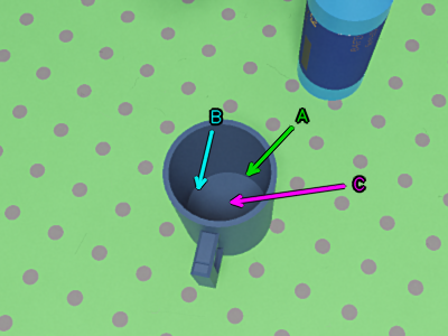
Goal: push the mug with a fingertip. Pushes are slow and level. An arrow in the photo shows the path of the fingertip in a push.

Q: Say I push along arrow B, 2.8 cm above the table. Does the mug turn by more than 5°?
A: Yes.
